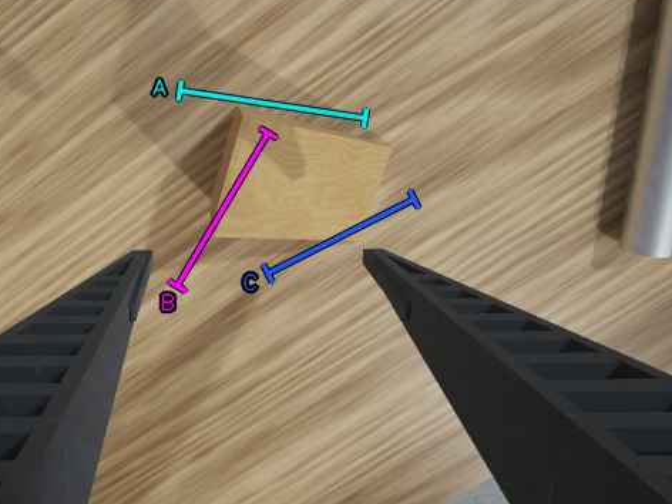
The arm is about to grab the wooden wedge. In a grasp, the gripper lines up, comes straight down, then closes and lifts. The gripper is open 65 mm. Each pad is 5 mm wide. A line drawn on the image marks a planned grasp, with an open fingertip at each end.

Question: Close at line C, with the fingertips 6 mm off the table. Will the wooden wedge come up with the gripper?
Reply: No.
